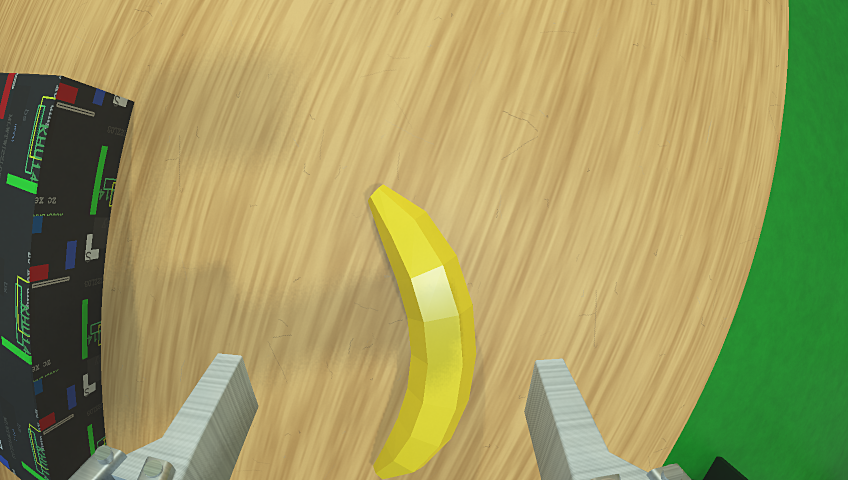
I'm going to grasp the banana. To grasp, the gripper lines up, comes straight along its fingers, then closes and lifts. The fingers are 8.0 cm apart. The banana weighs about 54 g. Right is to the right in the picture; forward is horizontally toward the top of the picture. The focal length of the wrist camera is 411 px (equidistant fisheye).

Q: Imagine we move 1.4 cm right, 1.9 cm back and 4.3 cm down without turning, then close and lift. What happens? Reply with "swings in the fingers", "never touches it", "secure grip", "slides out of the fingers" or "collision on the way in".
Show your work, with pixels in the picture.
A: Open fingertips: (331, 385) and (533, 384)
Their height above the table: 3.2 cm
Way in: clear.
Between the pads: nothing. They close 0.5 cm short of it.
Answer: never touches it

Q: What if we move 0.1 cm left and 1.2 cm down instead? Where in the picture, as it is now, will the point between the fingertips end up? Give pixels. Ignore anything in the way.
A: (386, 373)
